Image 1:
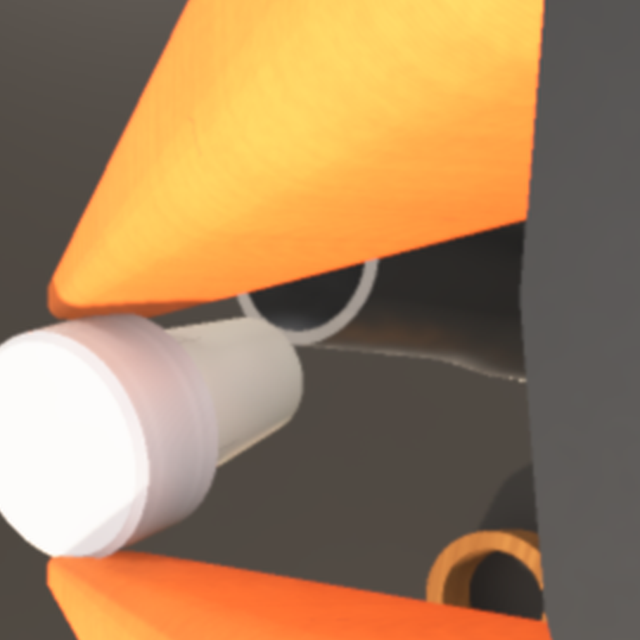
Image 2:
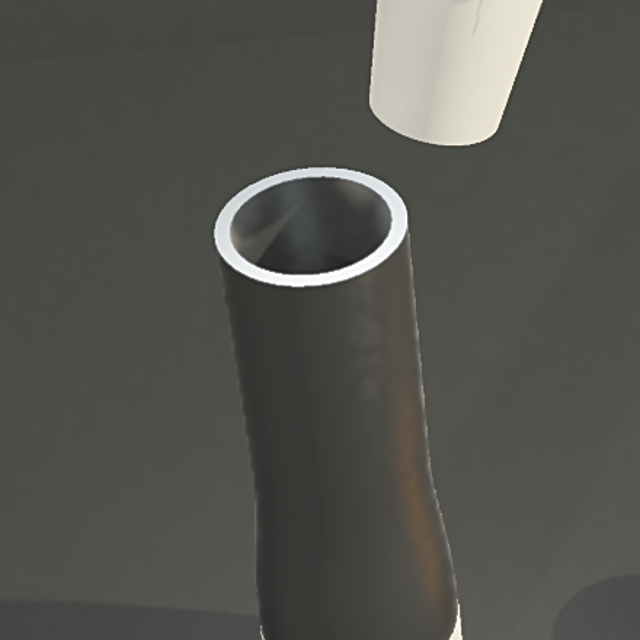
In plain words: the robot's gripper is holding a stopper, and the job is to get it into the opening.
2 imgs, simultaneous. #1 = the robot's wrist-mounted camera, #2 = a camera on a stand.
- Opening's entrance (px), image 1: (302, 260)
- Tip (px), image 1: (251, 375)
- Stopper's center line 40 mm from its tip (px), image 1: (54, 448)
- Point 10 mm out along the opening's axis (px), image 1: (260, 253)
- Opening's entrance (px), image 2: (311, 224)
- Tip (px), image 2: (434, 110)
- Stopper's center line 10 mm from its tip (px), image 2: (449, 39)
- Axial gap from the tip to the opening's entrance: 12.5 mm
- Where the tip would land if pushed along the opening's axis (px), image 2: (440, 191)
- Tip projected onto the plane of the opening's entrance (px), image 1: (303, 379)
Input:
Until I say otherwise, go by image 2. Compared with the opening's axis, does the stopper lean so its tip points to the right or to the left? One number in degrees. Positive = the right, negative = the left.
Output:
-15
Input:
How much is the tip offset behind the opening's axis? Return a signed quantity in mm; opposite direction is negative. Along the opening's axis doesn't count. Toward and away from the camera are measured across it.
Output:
+4.3
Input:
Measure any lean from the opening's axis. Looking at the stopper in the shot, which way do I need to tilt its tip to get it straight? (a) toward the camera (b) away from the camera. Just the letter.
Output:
b
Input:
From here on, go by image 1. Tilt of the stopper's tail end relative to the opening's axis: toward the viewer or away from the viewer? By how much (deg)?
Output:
Toward, 3°
